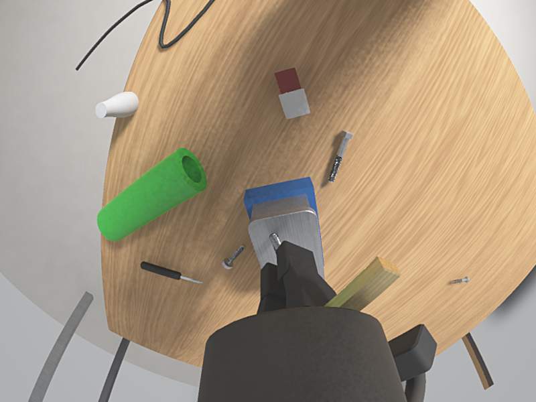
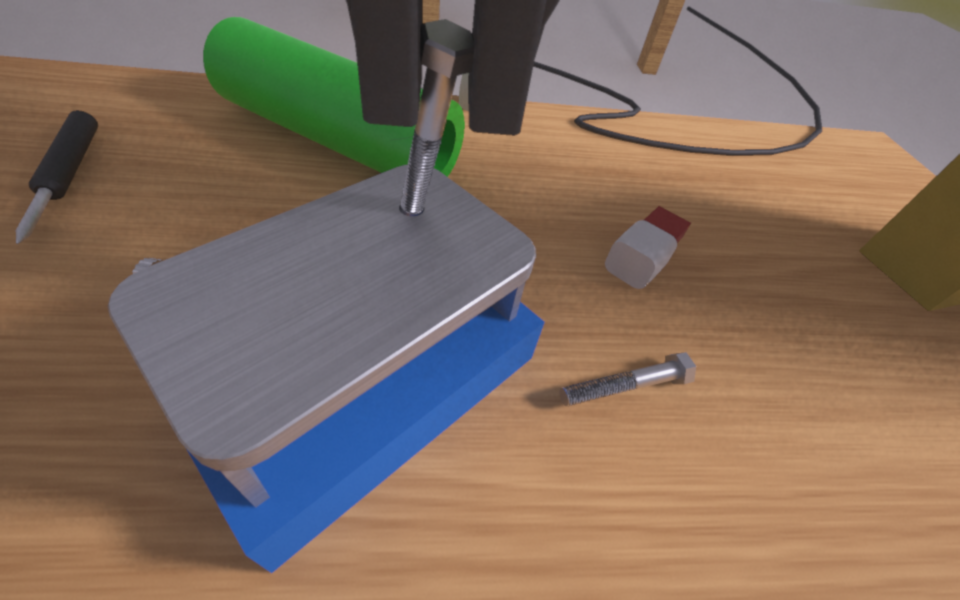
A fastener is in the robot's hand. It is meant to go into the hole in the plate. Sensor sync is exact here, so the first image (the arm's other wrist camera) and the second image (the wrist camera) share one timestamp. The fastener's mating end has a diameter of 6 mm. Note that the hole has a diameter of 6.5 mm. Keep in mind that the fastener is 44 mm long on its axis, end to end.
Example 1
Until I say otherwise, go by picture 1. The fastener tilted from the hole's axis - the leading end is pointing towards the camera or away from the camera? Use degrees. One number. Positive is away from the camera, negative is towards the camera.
+4

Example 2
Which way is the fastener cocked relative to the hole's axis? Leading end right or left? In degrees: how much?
Left, 13°

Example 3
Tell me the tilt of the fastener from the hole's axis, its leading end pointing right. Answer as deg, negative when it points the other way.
-13
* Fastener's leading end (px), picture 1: (273, 237)
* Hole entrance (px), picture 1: (273, 236)
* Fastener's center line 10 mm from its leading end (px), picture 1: (277, 245)
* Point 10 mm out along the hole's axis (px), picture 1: (273, 245)
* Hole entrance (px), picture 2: (411, 208)
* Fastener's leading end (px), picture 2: (412, 205)
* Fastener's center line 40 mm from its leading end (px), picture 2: (445, 54)
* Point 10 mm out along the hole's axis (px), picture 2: (411, 174)
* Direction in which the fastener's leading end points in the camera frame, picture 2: [-0.28, 0.50, 0.82]
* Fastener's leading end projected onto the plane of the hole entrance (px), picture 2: (412, 208)
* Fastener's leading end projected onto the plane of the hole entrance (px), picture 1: (273, 236)
